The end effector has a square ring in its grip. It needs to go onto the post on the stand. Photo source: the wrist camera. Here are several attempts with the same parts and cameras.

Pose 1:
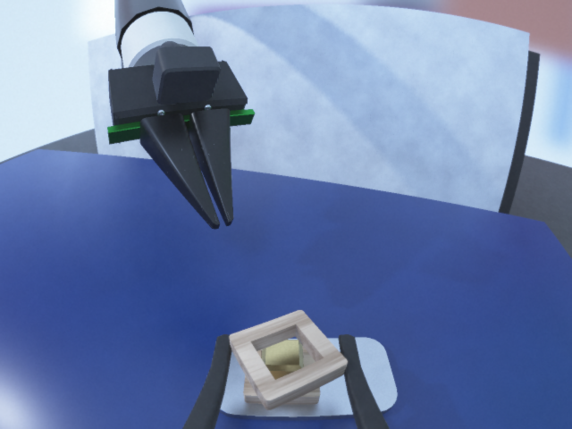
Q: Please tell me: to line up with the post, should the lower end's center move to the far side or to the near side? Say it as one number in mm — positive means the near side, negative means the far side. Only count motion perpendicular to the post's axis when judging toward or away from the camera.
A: -14.1
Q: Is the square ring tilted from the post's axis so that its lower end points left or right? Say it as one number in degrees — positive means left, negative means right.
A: 0
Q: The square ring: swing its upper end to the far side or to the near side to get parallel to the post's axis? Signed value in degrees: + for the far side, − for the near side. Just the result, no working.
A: 0
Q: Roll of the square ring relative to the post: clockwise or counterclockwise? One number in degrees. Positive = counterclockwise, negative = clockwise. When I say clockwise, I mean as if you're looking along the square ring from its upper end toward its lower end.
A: 29
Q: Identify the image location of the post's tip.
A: (282, 352)
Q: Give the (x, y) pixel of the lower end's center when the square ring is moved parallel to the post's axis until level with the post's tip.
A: (285, 376)
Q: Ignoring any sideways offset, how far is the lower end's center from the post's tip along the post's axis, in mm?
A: 11.1 mm

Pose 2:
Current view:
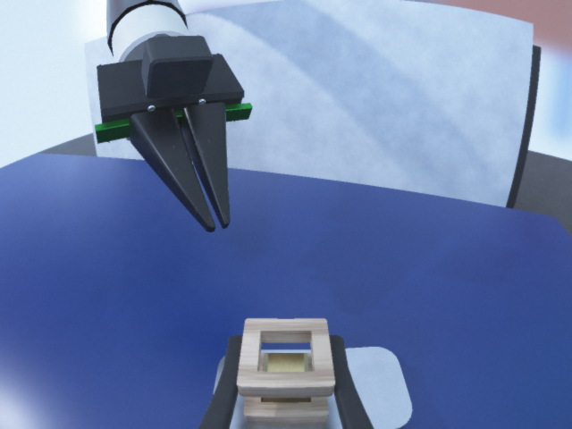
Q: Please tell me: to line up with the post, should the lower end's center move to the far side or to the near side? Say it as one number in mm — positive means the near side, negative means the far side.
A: 0.0
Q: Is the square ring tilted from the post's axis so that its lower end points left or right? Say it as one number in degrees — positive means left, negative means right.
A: 0
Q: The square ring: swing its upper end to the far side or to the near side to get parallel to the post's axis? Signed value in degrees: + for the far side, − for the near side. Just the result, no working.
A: 0
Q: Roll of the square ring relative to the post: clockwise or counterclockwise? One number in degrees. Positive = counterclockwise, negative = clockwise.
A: 0
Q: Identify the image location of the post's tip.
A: (285, 367)
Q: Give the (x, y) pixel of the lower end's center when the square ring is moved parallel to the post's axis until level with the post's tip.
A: (285, 367)
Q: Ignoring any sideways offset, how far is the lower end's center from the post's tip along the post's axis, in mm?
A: 4.3 mm

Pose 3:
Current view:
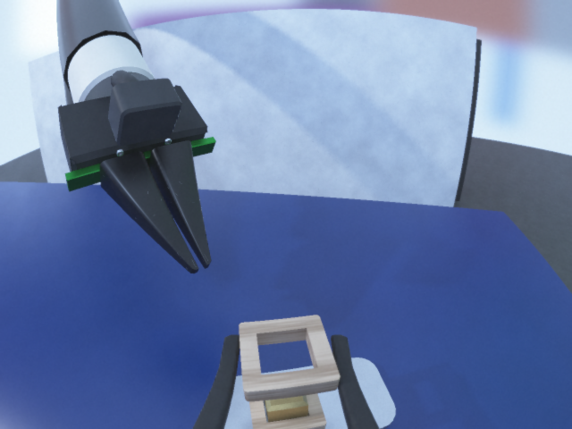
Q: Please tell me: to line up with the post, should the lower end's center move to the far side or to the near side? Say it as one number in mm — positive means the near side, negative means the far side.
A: -2.9
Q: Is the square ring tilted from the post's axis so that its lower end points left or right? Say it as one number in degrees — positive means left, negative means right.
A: 0
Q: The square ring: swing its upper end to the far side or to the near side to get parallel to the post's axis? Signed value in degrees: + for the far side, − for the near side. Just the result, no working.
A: 0
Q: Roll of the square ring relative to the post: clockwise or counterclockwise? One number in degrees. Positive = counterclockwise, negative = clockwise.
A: -2
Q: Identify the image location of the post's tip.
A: (284, 390)
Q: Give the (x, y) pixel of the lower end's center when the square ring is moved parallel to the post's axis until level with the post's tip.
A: (285, 395)
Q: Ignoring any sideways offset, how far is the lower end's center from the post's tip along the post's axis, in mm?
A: 28.0 mm

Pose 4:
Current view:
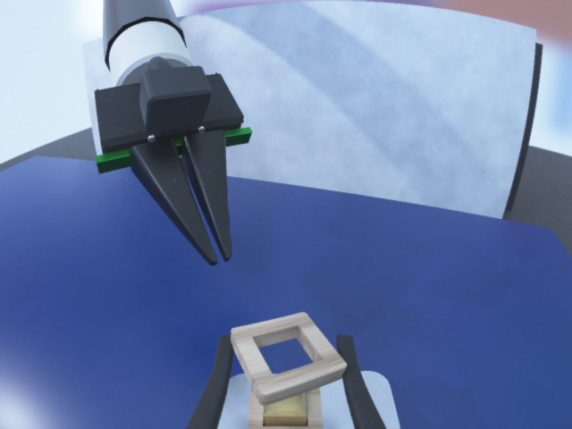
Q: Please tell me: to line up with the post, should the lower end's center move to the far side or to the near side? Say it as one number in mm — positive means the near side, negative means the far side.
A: 2.9
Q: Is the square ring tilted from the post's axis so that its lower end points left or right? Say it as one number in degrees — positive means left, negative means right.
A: 6
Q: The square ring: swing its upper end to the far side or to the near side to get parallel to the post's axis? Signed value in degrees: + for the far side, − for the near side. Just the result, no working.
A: -5
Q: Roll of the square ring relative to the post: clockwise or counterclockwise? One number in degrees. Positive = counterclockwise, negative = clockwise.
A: 25
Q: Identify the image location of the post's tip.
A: (285, 396)
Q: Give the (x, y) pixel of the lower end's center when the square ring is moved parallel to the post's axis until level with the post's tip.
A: (285, 391)
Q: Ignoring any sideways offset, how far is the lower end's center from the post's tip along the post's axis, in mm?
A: 26.1 mm

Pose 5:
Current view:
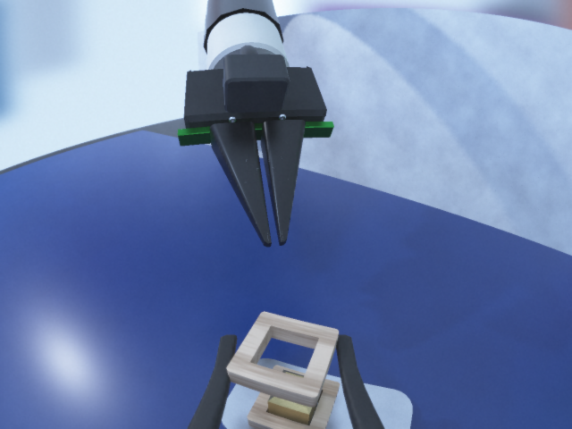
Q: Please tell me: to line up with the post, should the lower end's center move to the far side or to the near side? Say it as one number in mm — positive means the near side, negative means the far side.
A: 2.1
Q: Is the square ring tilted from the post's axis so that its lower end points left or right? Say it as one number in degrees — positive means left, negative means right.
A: 0
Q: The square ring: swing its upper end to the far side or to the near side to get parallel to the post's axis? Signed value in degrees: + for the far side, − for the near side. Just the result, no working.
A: -1
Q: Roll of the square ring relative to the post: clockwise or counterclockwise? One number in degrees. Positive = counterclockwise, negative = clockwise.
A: 1
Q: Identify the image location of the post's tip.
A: (295, 389)
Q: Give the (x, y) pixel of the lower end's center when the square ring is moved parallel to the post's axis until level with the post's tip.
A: (286, 385)
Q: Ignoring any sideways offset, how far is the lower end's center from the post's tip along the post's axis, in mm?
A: 18.8 mm

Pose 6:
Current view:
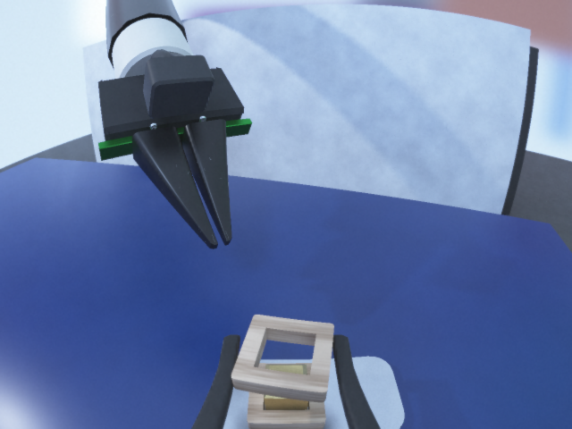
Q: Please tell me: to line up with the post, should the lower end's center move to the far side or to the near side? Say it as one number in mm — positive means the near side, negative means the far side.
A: -2.2
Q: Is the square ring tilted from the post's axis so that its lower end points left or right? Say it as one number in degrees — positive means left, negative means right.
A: 0
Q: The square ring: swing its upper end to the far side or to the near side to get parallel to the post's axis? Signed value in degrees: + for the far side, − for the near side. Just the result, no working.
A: 0
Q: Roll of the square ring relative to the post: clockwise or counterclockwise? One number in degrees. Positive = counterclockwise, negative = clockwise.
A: -11
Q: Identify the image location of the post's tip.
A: (286, 378)
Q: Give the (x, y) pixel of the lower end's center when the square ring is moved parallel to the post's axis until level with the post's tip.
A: (286, 382)
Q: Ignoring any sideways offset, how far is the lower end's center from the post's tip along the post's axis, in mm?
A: 16.1 mm

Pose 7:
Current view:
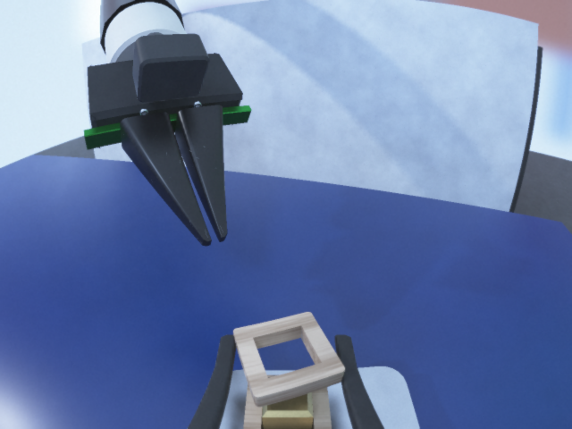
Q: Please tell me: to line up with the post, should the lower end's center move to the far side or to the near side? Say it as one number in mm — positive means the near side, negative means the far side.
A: 13.4
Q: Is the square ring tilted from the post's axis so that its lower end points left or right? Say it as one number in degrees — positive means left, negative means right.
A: 0
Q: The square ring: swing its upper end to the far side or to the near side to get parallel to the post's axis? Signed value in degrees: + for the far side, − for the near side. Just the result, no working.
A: 0
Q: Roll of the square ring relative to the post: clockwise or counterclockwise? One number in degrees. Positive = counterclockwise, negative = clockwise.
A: 19
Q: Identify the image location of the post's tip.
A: (287, 394)
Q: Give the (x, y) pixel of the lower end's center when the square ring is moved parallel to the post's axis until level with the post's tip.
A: (286, 368)
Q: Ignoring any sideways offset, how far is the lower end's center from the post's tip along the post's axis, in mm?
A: 4.5 mm
